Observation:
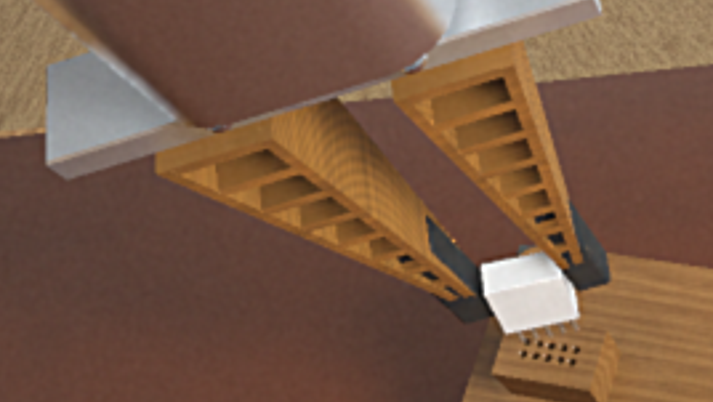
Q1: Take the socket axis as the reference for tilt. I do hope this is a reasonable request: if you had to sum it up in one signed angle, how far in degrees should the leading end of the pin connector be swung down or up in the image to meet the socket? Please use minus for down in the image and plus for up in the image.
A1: +3.0°
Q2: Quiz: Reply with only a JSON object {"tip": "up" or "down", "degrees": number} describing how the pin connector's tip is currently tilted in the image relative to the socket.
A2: {"tip": "down", "degrees": 3.0}
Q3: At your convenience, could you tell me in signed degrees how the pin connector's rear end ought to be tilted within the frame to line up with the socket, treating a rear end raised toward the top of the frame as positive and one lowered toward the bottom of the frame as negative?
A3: -3.0°
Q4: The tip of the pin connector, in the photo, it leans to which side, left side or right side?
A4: left
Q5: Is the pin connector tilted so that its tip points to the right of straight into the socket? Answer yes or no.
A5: no
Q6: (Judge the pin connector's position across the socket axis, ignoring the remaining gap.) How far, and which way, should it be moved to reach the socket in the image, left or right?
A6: 2.9 mm left
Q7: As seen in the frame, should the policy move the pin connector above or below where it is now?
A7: Below
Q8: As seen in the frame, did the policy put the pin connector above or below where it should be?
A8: Above
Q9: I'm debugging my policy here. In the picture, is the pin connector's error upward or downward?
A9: Upward
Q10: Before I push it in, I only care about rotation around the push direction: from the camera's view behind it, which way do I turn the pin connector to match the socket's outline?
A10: Clockwise
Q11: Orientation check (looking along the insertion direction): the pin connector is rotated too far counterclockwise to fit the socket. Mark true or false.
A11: True
